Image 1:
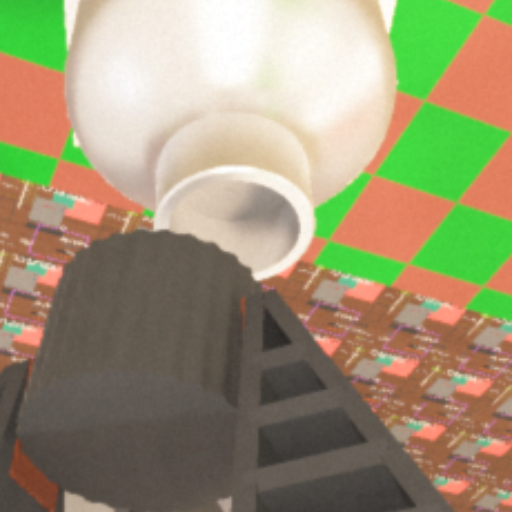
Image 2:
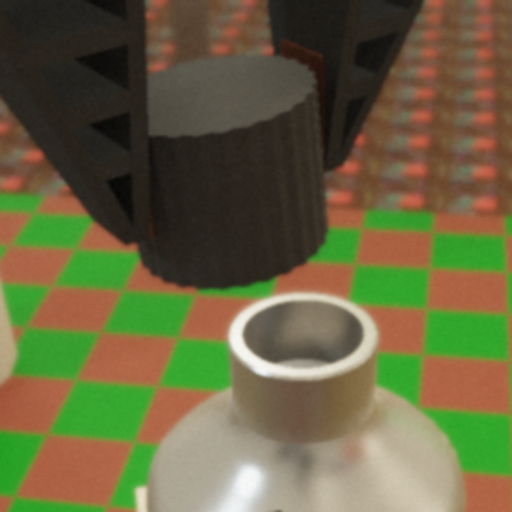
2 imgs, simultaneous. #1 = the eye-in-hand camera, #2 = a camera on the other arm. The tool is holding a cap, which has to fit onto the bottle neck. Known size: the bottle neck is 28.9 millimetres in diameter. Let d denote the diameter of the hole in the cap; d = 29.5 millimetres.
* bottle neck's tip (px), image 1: (234, 230)
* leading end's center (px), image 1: (162, 307)
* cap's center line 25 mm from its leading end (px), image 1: (140, 438)
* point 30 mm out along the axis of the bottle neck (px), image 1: (238, 364)
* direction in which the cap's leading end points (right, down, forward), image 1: [0.06, -0.67, 0.74]
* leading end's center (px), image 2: (233, 239)
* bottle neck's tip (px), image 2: (302, 332)
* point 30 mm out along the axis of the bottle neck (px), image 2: (301, 187)
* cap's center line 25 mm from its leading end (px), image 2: (211, 101)
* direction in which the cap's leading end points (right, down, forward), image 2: [0.13, 0.75, 0.64]
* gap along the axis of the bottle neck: 21 mm
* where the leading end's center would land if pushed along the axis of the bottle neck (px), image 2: (238, 334)
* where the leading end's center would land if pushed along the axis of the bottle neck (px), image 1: (166, 220)
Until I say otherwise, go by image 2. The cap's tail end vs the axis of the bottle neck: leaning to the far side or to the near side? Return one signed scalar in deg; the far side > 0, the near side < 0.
+0.5
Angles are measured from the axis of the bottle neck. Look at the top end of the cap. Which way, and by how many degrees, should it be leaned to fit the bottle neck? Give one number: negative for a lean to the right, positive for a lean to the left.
-4.9°
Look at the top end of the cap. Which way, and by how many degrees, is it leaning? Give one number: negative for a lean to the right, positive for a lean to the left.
+4.9°
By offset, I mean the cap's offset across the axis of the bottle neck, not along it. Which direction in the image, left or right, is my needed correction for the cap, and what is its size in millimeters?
Right, 12 mm
